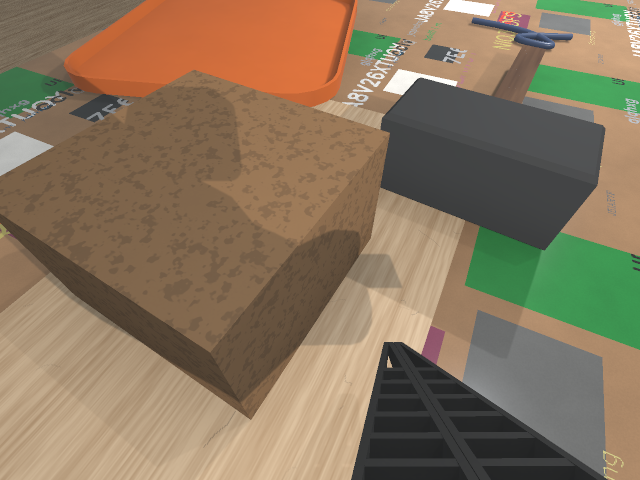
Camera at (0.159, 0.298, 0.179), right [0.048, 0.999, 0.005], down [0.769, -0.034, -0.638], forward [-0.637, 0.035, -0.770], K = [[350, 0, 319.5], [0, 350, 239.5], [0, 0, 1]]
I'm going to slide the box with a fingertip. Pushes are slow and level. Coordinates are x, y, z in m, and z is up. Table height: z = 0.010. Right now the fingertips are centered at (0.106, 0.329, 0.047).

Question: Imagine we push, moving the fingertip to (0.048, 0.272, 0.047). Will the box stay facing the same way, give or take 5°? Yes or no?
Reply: Yes
